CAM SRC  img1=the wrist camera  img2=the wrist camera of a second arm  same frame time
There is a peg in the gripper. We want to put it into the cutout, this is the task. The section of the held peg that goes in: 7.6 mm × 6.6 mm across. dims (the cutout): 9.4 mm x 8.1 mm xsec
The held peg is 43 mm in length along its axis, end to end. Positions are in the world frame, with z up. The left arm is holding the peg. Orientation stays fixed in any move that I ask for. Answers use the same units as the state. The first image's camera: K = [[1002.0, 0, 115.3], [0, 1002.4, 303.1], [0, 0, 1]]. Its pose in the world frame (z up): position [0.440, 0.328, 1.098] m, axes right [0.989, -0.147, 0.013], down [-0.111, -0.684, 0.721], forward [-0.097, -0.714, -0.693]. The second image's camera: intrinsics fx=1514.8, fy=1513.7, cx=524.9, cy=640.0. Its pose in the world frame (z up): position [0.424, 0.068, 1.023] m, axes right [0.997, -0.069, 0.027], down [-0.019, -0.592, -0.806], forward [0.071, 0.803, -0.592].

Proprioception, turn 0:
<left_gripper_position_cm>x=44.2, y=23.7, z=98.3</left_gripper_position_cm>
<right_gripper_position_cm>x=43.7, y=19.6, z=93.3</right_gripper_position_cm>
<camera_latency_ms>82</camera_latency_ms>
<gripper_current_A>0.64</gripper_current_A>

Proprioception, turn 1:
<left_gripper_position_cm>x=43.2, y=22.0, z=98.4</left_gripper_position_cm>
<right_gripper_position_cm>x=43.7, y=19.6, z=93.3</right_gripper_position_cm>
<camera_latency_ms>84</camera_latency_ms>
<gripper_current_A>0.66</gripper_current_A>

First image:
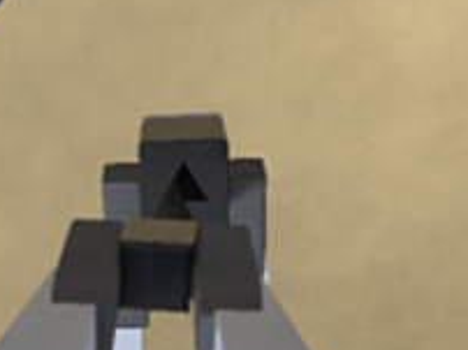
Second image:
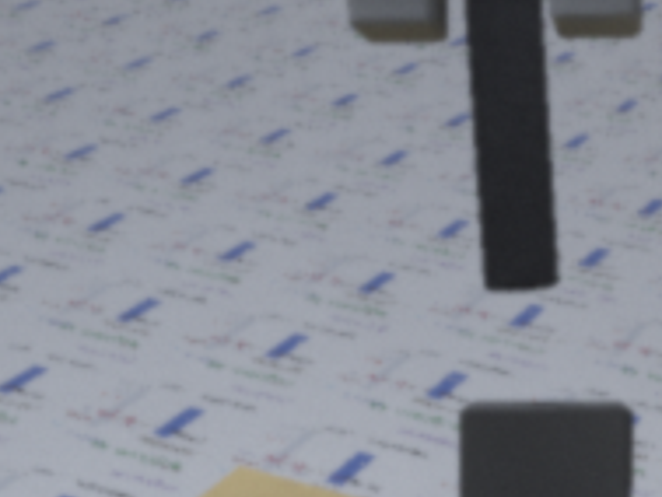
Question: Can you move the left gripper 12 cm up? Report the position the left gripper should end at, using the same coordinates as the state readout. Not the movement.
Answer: x=43.2, y=22.0, z=110.4
